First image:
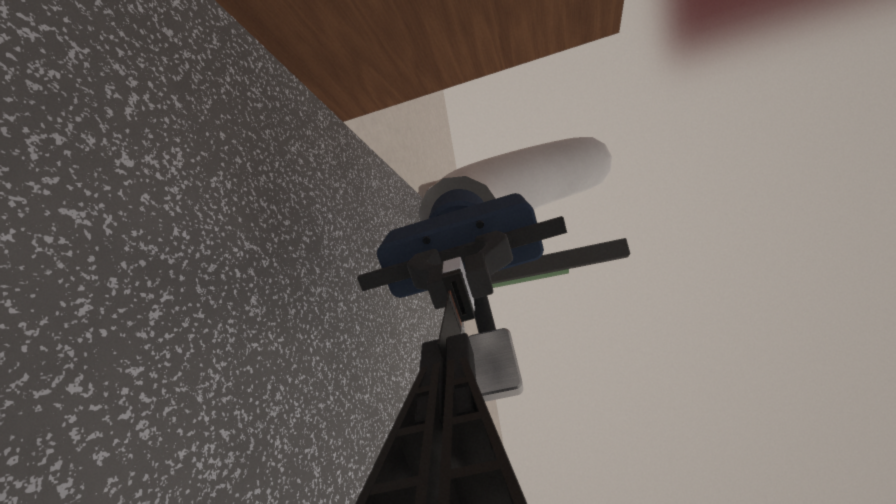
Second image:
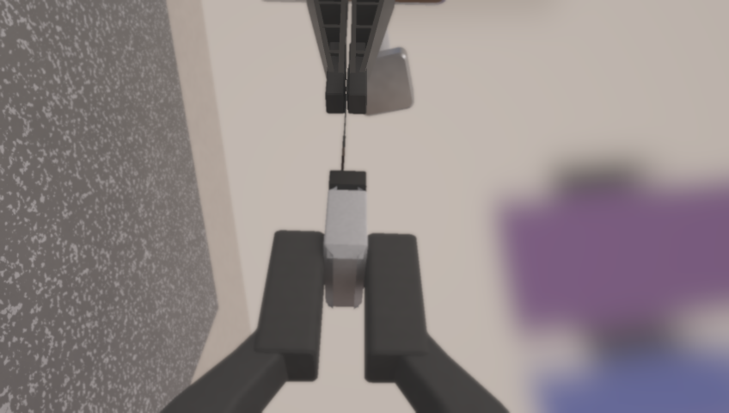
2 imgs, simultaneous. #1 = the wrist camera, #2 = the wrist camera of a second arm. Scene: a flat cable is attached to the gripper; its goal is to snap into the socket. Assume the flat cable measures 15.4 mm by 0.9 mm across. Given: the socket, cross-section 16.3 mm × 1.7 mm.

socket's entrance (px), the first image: [458, 298]
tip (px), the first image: [455, 307]
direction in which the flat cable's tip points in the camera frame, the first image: [0.06, -0.17, 0.98]
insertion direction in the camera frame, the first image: [0.02, -0.29, 0.96]
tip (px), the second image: [341, 179]
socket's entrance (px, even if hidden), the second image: [347, 203]
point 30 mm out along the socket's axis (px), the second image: [349, 130]
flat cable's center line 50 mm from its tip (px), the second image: [346, 96]
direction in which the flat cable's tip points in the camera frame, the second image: [0.01, 0.65, -0.76]
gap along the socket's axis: 8.4 mm
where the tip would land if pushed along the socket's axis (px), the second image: [340, 202]
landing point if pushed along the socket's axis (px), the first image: [455, 299]
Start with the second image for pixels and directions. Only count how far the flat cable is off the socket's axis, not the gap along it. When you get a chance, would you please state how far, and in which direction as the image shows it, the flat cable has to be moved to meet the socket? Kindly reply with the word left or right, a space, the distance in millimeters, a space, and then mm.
right 1.6 mm
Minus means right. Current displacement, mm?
1.6 mm
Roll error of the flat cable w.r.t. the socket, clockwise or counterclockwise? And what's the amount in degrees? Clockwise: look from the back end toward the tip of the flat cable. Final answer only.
counterclockwise, 2°
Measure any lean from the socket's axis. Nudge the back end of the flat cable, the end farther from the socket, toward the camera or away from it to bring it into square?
Toward the camera
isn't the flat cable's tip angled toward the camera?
yes
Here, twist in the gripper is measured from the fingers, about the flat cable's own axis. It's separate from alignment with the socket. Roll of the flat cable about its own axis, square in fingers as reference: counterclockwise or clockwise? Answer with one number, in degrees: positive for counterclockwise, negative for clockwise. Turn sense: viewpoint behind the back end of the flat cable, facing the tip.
4
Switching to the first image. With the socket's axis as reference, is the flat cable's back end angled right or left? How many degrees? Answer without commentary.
left, 2°
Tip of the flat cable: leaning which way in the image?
Right
